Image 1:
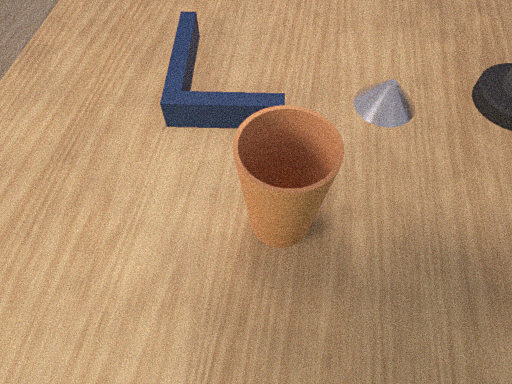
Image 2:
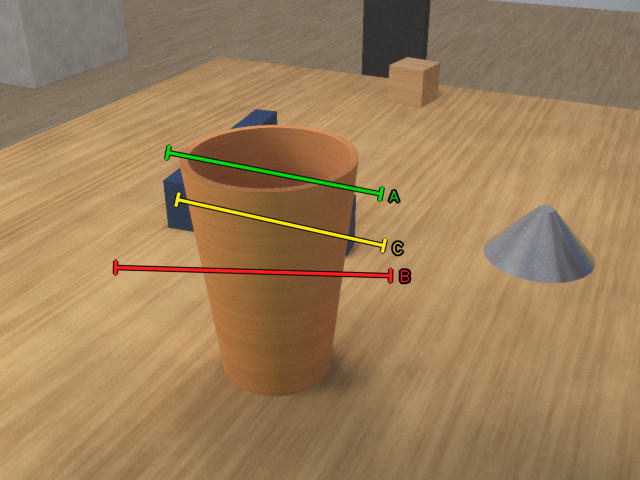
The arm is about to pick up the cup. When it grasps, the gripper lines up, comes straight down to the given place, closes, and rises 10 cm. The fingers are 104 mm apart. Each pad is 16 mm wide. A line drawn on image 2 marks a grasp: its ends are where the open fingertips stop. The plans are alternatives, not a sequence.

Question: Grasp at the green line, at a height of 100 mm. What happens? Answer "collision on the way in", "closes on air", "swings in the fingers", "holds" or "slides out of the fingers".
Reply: holds

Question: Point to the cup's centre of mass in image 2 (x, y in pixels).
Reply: (273, 269)

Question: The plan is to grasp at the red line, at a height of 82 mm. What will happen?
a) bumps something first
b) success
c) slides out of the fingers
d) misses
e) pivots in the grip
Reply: d
